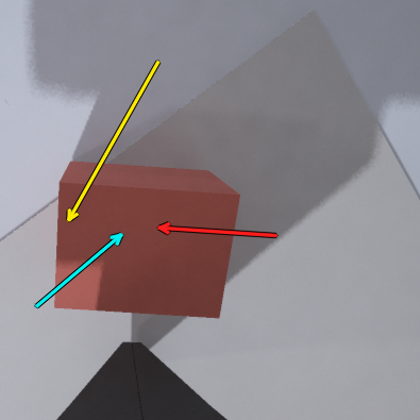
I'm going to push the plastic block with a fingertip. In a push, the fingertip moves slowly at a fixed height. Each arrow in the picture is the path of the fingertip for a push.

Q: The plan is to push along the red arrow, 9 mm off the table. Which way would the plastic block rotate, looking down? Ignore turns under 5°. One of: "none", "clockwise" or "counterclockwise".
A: none
